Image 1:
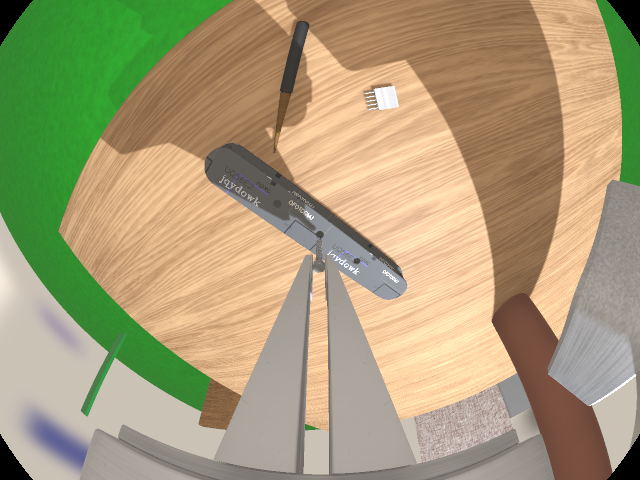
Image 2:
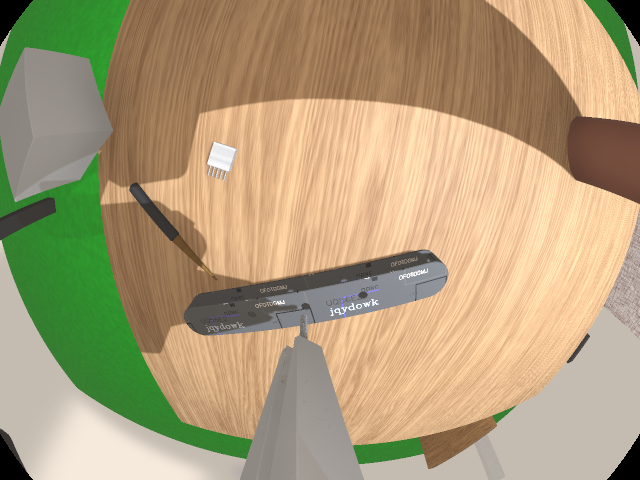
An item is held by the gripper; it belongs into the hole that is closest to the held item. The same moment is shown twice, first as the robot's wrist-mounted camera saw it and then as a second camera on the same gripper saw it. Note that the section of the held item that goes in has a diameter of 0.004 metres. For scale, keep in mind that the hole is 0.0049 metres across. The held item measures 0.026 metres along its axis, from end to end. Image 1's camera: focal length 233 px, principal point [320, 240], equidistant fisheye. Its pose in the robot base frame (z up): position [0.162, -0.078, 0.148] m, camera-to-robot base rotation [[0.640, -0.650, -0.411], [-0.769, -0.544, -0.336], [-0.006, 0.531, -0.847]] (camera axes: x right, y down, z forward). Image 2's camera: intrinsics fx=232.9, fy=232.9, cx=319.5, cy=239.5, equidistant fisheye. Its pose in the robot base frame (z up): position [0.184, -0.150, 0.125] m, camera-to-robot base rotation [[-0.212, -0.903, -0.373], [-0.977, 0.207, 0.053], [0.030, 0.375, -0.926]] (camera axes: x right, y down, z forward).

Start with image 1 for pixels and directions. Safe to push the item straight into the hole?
Yes. It's lined up and straight, so guide it straight in.
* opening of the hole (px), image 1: [319, 234]
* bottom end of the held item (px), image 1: [319, 241]
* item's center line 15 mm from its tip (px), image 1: [319, 256]
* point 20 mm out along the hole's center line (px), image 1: [319, 252]
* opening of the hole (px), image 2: [305, 306]
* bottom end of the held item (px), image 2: [304, 316]
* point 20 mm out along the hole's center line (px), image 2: [304, 330]
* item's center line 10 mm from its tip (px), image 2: [303, 329]
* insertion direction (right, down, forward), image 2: [-0.03, -0.38, 0.93]
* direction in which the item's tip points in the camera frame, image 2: [-0.03, -0.38, 0.93]
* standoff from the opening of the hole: 9.2 mm
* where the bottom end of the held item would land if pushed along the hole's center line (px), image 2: [304, 306]
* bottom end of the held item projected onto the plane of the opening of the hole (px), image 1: [319, 234]
